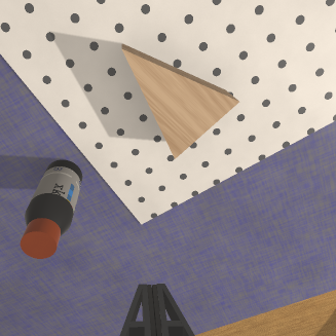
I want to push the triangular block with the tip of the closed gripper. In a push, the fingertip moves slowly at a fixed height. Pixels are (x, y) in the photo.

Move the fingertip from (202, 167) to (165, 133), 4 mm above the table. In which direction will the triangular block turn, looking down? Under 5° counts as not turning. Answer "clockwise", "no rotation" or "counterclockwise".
clockwise
